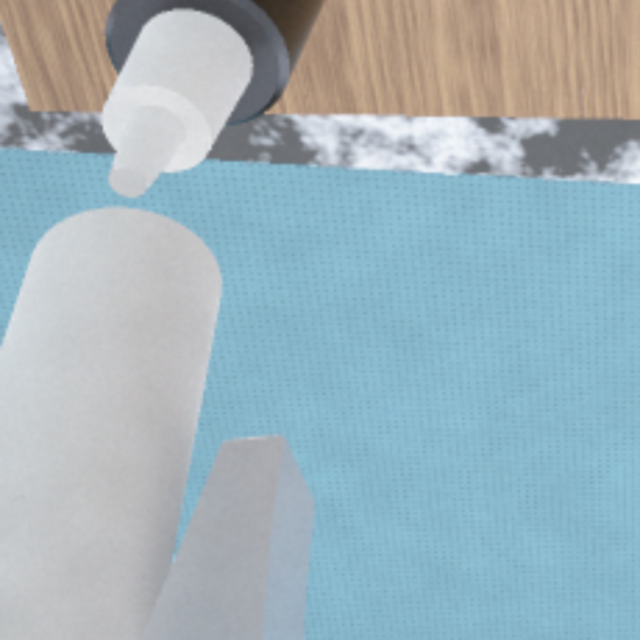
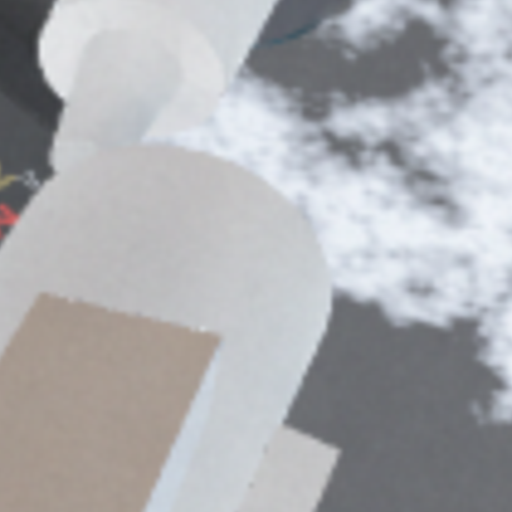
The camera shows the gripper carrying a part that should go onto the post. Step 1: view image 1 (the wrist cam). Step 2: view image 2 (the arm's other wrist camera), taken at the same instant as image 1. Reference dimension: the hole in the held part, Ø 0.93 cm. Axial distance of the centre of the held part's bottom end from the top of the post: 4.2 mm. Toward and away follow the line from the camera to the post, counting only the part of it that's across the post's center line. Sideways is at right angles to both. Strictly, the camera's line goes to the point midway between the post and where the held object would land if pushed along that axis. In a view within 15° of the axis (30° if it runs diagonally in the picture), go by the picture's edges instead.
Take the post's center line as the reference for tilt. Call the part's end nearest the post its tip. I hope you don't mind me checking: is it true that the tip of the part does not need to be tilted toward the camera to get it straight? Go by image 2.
No
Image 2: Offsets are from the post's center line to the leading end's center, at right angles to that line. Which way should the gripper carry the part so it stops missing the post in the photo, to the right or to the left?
It should carry it to the left.
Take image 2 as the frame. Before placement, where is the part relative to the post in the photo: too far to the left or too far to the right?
It's too far to the right.
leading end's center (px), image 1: (127, 278)
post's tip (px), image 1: (127, 182)
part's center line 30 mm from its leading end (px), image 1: (43, 605)
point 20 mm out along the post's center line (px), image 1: (19, 382)
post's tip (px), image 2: (82, 163)
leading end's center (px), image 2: (177, 272)
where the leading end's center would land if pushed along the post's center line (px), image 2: (207, 205)
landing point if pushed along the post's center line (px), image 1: (146, 240)
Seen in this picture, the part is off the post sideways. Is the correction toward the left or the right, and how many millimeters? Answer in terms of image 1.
Toward the left, 2.8 mm
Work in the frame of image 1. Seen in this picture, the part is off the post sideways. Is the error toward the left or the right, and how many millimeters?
Toward the right, 2.8 mm
